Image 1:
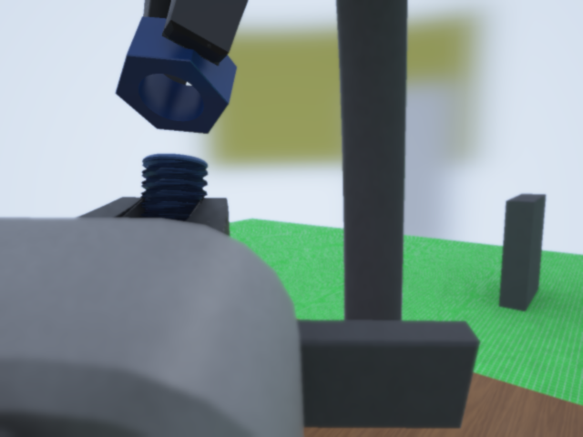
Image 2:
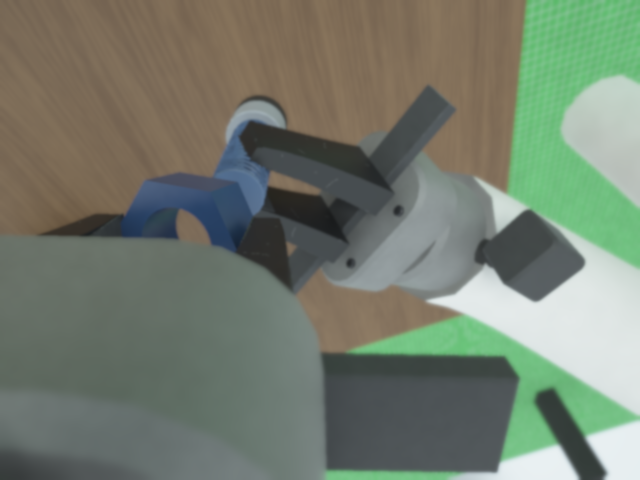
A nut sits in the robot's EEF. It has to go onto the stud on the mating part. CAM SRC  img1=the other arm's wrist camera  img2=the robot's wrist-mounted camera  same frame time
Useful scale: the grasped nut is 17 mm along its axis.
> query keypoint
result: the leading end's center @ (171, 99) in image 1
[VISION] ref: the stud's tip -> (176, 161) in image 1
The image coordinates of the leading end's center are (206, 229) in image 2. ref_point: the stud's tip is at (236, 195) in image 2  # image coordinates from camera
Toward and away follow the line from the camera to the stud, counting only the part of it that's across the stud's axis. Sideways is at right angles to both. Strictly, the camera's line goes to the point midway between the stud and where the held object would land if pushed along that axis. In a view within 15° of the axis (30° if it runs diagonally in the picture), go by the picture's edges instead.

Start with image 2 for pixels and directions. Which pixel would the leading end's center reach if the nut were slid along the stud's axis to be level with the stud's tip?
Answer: (220, 196)
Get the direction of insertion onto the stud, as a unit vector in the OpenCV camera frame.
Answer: [0.00, -0.55, 0.83]
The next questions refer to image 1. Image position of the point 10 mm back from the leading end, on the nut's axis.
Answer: (178, 76)
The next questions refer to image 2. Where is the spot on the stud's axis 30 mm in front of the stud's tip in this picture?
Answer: (219, 244)
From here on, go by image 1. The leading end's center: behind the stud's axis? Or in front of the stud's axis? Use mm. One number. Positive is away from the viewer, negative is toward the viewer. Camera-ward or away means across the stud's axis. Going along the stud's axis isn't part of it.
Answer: 5.1
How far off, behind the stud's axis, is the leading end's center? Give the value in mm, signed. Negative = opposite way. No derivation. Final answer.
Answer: 5.1
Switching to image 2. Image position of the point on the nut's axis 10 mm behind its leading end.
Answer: (189, 238)
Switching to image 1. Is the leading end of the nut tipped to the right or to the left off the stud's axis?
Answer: left
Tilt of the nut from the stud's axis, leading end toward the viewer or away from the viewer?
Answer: toward
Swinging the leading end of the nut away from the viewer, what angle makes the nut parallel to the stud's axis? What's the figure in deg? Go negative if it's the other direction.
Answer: 19
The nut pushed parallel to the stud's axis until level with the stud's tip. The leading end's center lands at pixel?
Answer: (168, 164)
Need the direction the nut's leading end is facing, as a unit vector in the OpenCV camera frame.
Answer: [-0.09, 0.88, -0.46]
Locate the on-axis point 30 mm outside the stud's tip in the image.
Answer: (179, 67)
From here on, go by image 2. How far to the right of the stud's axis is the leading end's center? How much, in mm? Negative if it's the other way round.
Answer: -4.9
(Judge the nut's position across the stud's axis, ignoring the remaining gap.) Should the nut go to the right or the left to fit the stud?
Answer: It should go to the right.
